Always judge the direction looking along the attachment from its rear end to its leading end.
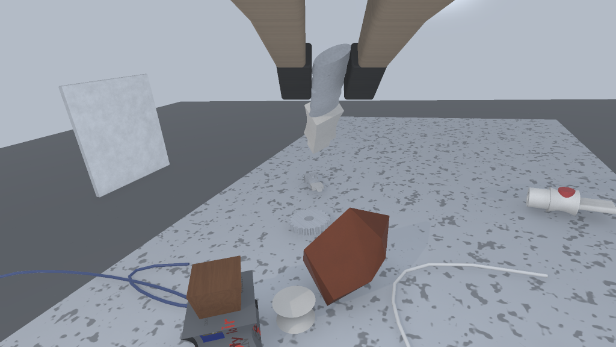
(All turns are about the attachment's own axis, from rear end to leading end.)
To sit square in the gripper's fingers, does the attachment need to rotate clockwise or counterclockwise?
clockwise
